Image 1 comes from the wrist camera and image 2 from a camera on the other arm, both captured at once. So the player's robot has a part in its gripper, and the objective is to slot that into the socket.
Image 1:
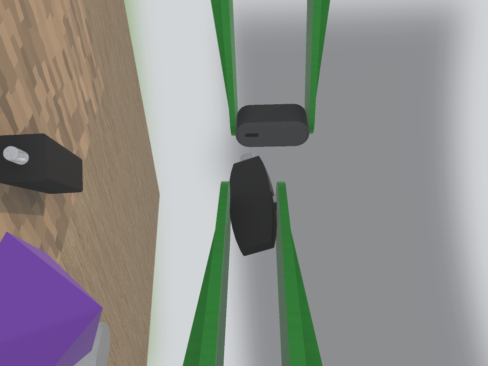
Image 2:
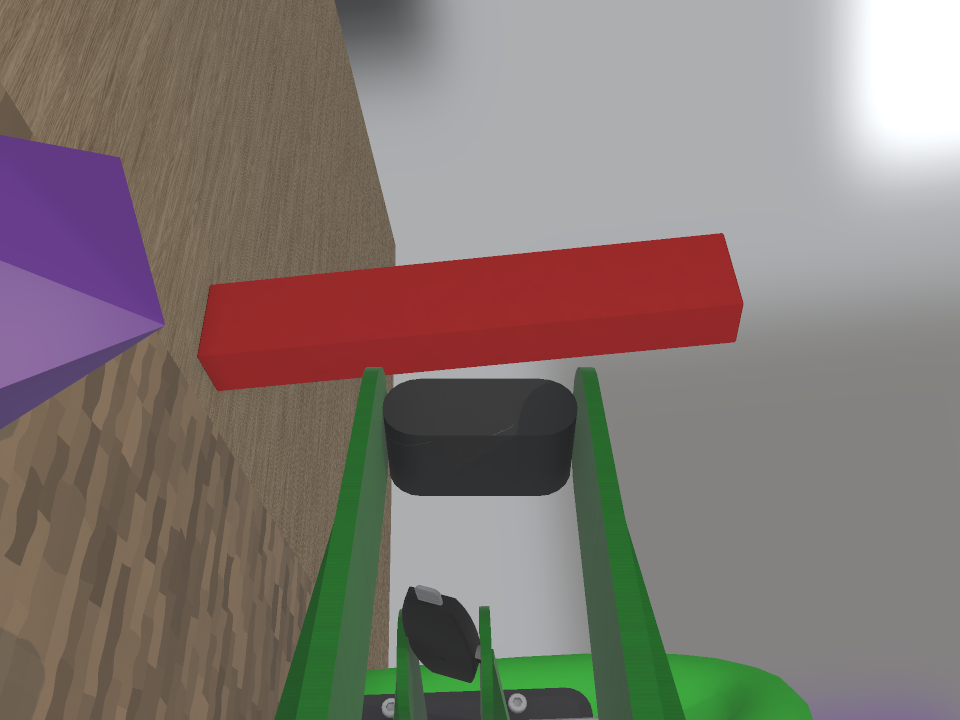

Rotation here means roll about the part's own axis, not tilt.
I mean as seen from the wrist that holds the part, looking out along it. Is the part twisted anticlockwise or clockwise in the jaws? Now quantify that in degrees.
anticlockwise, 19 degrees
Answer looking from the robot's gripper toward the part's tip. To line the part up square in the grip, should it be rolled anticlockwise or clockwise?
clockwise
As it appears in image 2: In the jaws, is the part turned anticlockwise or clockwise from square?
clockwise
